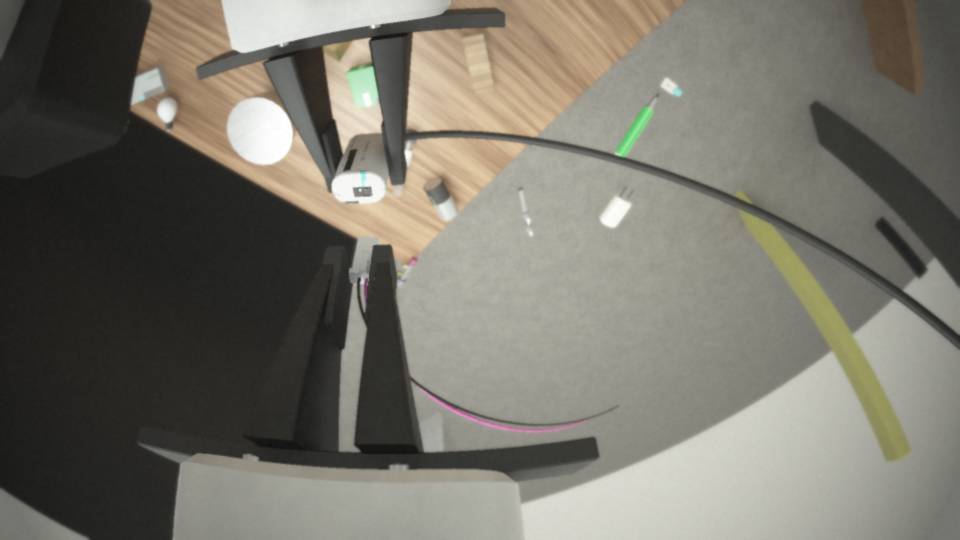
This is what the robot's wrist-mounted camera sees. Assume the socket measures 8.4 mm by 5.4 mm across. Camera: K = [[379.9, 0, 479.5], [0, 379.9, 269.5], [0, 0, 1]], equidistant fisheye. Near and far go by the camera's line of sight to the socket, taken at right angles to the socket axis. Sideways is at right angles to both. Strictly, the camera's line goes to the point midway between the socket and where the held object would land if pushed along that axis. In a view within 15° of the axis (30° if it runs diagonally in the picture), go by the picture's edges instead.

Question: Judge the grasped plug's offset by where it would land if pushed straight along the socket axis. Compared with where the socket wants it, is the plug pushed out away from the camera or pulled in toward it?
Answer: Pushed out
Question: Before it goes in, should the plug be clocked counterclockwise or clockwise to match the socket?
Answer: counterclockwise
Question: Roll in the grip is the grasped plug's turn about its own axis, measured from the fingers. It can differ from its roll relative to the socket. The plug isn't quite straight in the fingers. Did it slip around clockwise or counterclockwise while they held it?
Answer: It slipped around clockwise, 8 degrees.
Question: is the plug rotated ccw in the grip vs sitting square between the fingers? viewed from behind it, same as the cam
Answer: no
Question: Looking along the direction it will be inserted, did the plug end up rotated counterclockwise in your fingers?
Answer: No
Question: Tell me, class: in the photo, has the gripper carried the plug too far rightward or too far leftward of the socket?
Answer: It has carried it too far rightward.
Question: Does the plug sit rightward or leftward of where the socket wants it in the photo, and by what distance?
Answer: Rightward, 6.9 mm
